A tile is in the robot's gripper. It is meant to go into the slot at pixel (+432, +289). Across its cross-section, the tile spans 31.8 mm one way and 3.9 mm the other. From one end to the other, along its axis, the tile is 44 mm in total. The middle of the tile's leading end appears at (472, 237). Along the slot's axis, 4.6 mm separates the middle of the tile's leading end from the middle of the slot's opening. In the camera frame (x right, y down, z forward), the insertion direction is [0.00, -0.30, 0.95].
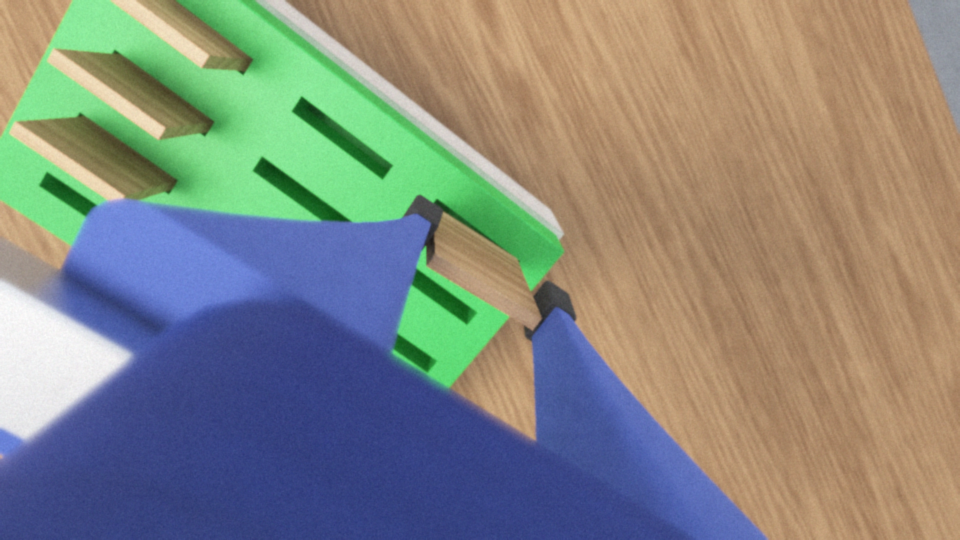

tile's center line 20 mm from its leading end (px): (477, 259)
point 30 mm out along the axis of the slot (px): (423, 324)
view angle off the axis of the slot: 19°
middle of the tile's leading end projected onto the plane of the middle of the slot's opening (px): (472, 233)
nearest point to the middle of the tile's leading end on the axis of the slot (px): (430, 294)
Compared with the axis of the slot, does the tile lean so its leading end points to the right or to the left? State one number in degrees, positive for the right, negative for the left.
-6
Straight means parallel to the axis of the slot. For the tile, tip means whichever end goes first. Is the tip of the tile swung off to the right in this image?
No.
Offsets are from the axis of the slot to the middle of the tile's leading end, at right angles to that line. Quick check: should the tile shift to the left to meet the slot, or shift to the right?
It should shift to the left.
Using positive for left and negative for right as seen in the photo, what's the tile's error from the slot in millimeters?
-10.0 mm
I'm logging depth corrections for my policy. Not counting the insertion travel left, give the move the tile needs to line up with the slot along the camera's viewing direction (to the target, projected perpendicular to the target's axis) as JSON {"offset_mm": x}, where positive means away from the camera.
{"offset_mm": 20.9}
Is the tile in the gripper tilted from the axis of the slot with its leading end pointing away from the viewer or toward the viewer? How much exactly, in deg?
toward, 3°
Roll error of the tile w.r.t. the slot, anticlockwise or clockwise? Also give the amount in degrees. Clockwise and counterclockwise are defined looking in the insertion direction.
anticlockwise, 3°
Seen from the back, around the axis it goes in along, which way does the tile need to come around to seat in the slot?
Clockwise
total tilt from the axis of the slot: 6°
